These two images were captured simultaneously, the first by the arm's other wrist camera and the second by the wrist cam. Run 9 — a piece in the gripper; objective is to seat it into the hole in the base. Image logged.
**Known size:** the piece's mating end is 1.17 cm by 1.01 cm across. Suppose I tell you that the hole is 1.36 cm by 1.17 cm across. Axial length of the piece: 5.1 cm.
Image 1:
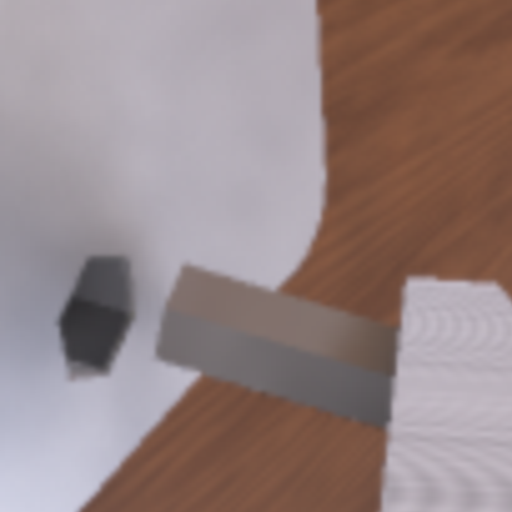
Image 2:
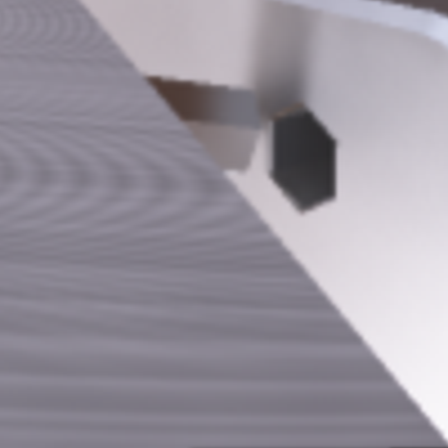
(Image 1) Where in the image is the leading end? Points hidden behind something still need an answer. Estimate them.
(172,313)
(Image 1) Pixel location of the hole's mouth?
(98,317)
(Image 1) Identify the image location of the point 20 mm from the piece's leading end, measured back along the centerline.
(357,369)
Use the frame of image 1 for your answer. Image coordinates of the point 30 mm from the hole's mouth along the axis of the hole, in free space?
(367,389)
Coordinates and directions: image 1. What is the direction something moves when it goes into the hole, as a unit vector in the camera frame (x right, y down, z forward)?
[-0.93, -0.21, 0.32]
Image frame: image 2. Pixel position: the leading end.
(238,131)
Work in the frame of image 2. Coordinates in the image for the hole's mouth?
(301,158)
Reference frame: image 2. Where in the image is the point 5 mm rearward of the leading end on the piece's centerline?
(202,127)
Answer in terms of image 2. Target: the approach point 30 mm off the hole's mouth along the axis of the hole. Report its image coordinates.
(96,210)
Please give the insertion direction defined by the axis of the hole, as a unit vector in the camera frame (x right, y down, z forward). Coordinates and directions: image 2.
[0.85, -0.11, 0.51]
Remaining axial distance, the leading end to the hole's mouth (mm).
4.4 mm
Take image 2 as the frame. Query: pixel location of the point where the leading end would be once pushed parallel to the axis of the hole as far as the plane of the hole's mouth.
(265,125)
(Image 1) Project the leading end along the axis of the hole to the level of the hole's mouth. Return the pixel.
(137,303)
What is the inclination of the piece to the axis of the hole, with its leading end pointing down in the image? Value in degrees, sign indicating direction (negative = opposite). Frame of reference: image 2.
+18
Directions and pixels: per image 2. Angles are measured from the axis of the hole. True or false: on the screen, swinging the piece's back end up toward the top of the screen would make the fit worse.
True
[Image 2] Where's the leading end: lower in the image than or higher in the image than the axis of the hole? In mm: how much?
higher, 5.0 mm
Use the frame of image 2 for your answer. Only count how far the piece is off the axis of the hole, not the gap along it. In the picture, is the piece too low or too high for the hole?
It's too high in the picture.
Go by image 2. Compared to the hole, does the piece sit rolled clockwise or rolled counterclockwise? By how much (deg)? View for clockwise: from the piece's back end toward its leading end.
clockwise, 14°
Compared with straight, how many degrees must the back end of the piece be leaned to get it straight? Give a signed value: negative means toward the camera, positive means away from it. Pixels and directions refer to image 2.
-7°
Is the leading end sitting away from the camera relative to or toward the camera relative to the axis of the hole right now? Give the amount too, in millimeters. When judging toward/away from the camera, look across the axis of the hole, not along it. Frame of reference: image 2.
away, 5.2 mm
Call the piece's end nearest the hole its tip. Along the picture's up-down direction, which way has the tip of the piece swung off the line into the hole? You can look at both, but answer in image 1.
Upward
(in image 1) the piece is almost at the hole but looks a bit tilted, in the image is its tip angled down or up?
its tip is angled up.
